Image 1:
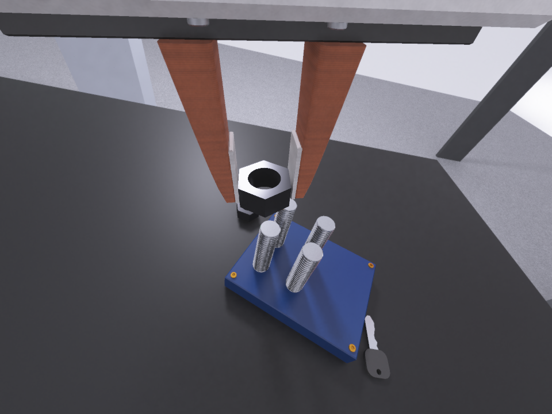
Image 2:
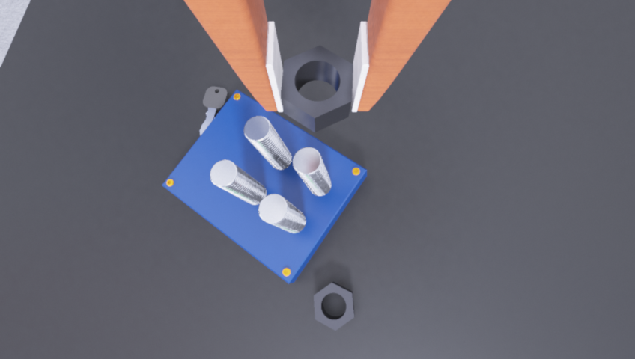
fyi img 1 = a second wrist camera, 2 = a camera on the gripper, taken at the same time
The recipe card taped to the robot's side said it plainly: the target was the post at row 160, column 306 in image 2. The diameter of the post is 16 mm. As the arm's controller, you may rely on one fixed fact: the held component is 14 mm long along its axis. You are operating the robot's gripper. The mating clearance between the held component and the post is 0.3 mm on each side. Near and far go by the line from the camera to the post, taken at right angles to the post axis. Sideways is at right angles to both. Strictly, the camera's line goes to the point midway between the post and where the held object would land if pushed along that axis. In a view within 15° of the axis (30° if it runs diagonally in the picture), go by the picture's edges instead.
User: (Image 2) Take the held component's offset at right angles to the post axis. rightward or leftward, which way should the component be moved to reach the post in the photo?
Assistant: leftward
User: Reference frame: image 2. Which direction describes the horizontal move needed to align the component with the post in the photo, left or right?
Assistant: Left
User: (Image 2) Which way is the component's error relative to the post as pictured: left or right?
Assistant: Right
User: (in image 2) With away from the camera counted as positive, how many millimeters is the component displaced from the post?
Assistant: 7 mm
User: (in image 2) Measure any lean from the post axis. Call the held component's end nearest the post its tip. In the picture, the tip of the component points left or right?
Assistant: left
